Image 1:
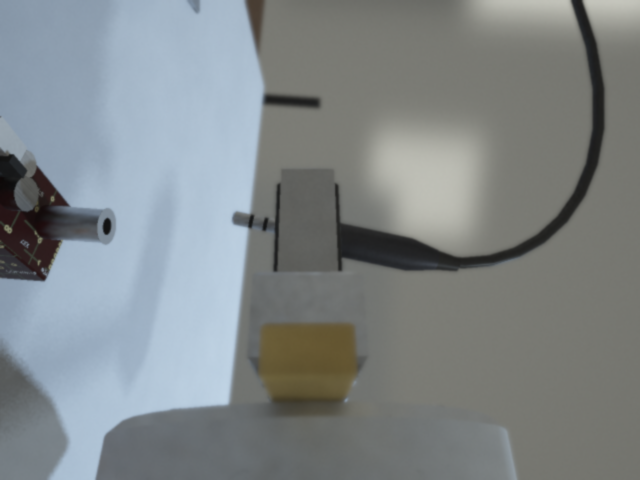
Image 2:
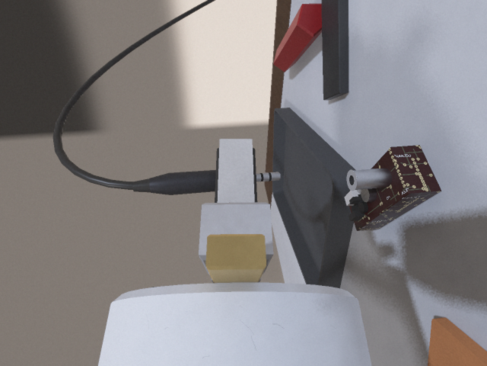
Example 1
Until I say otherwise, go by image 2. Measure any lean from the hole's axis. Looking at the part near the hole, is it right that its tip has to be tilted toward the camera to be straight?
Yes
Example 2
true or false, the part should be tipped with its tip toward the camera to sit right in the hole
true
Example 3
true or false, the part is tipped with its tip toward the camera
false
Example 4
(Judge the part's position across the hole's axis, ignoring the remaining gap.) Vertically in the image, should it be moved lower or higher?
Lower
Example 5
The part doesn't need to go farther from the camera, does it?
No, it doesn't.
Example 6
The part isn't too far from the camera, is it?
Yes, it is.
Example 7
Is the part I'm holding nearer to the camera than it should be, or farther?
It's farther than it should be.
